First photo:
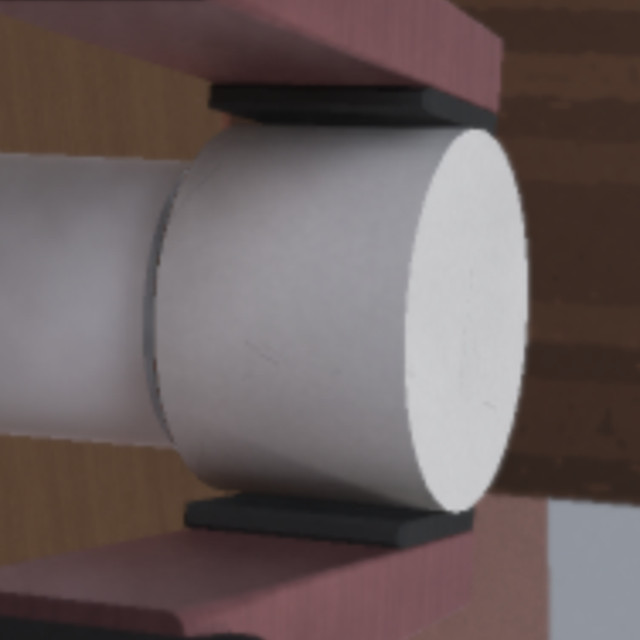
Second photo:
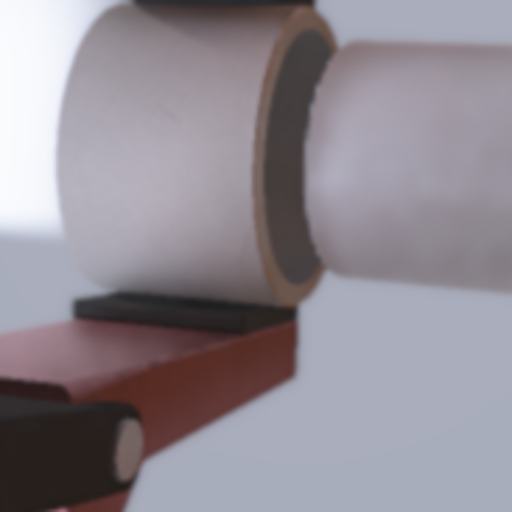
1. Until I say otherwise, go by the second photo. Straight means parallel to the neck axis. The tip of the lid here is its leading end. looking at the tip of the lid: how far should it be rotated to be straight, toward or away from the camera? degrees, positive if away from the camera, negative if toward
-5°
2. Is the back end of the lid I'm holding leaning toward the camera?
Yes.
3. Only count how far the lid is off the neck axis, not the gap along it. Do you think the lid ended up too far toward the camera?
Yes
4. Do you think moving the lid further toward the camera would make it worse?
Yes
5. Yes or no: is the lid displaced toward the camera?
Yes
